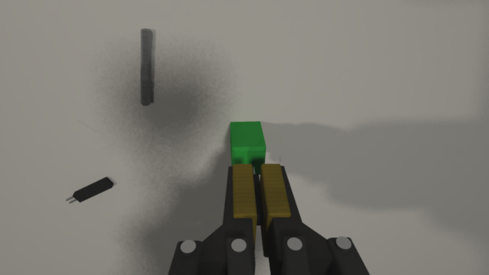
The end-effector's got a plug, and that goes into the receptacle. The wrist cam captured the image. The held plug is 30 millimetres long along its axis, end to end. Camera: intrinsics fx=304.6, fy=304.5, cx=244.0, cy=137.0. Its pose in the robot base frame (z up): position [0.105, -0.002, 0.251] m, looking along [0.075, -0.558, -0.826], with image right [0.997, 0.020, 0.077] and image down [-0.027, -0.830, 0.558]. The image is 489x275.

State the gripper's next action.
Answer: Tilt the plug's back end 2 degrees right, pivoting on its leading end. Then slide it straight in.
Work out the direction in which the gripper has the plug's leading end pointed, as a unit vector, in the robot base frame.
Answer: [0.03, 0.02, -1.00]
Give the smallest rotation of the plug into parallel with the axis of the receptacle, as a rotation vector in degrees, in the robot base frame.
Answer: [-1, 2, 0]
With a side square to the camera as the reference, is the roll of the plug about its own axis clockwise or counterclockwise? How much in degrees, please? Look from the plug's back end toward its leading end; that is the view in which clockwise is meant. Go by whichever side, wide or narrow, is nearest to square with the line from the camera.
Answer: Can't tell exactly from this view: probably between 17 degrees clockwise and 27 degrees counterclockwise. A closer look or another angle would help.
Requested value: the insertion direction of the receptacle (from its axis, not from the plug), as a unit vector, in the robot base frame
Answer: [0.00, 0.00, -1.00]
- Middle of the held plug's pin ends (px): (253, 169)
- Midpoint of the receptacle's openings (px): (252, 164)
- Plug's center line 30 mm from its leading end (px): (258, 220)
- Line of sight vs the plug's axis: 41 degrees
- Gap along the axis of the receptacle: 3.1 mm
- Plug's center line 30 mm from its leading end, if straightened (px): (261, 218)
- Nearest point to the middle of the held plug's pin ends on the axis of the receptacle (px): (253, 168)
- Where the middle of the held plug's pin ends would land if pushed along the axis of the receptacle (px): (252, 164)
